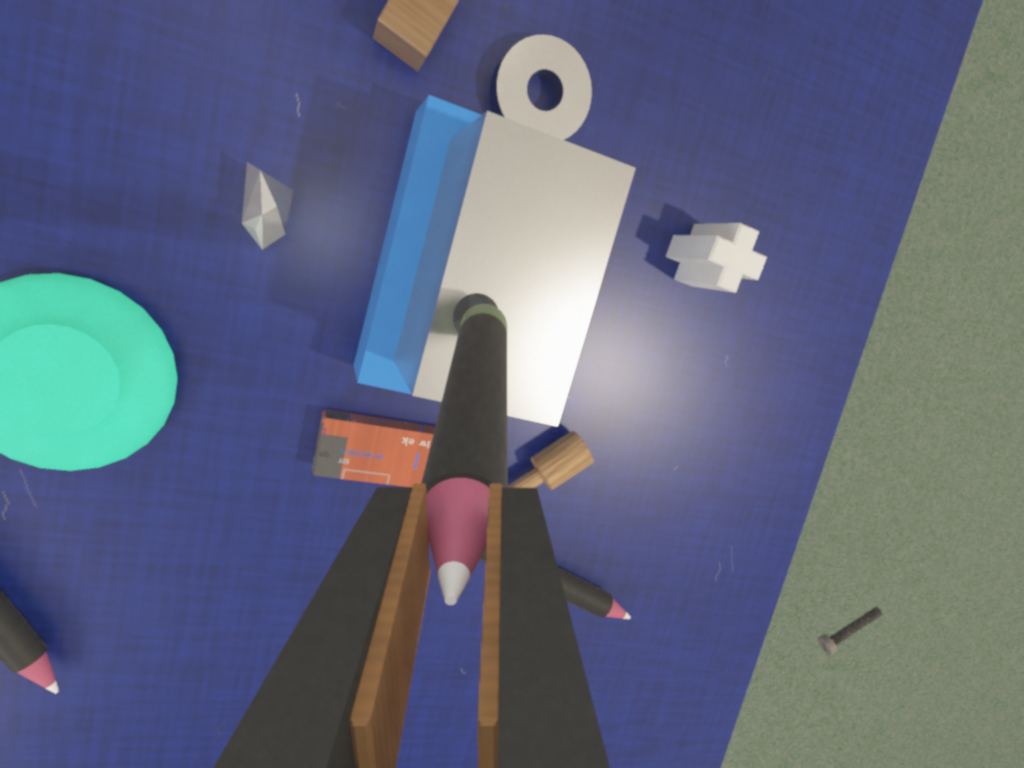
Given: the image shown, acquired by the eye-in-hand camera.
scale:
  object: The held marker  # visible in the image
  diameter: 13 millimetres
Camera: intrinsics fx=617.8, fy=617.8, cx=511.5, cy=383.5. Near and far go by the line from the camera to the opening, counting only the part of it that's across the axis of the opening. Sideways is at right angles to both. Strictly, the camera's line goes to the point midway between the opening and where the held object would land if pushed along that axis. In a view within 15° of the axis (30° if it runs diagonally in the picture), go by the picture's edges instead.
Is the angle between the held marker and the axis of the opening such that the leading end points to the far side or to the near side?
Far side

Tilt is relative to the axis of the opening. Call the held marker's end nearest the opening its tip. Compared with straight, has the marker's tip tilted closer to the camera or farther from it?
Farther from the camera.
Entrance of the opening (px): (476, 317)
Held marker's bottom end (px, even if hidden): (484, 325)
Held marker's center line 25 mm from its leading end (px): (480, 354)
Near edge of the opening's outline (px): (455, 305)
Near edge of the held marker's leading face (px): (467, 315)
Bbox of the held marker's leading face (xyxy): [464, 306, 503, 343]
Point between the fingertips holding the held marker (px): (459, 528)
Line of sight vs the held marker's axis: 17 deg
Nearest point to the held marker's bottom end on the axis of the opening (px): (484, 321)
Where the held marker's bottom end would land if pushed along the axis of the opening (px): (476, 320)
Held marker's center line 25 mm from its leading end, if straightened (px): (509, 339)
